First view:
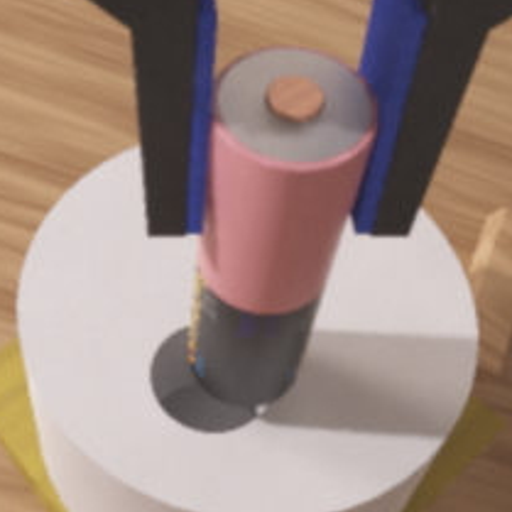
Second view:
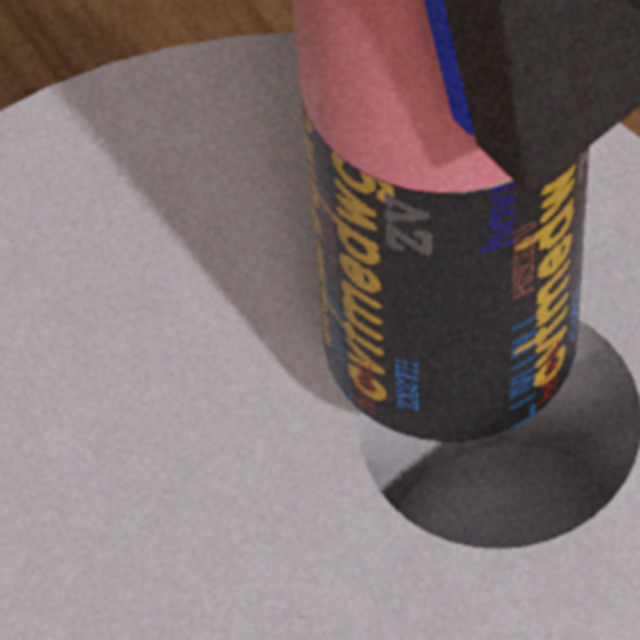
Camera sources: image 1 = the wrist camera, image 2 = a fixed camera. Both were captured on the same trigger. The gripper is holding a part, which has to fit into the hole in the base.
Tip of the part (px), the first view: [244, 355]
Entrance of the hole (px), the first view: [210, 375]
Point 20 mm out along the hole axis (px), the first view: [218, 320]
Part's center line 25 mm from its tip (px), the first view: [257, 287]
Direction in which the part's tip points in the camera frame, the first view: [0.00, 0.60, 0.80]
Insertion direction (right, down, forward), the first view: [0.00, 0.65, 0.76]
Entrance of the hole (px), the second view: [500, 421]
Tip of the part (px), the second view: [450, 334]
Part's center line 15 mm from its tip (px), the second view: [448, 230]
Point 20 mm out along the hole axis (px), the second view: [490, 297]
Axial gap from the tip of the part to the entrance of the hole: 0.0074 m
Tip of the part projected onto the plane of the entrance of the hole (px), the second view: [455, 378]
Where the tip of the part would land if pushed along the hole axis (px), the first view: [240, 374]
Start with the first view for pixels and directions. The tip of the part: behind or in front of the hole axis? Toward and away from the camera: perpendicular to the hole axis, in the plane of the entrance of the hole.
Behind
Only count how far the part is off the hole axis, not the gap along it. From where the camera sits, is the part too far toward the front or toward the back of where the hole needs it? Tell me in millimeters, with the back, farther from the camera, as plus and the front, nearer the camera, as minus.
+1.4 mm
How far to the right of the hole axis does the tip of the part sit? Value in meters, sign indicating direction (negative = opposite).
0.0056
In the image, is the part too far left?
No
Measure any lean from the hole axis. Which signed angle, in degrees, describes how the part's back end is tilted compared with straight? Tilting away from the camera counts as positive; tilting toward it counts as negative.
-3°
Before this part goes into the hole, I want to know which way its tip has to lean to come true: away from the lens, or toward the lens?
Toward the lens
